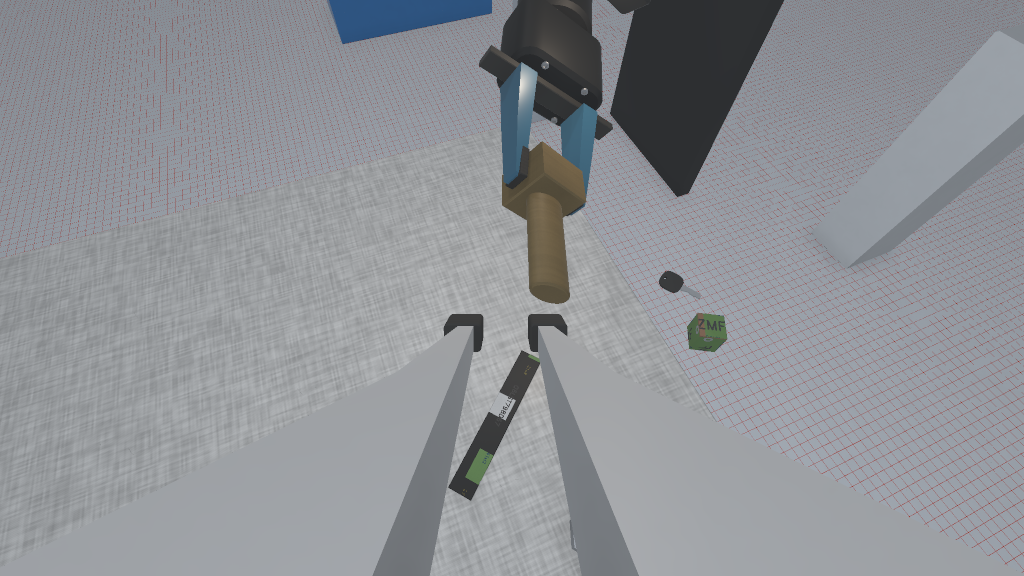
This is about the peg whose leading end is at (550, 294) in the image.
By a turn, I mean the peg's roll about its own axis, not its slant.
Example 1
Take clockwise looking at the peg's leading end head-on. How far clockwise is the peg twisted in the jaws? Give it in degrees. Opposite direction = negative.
7
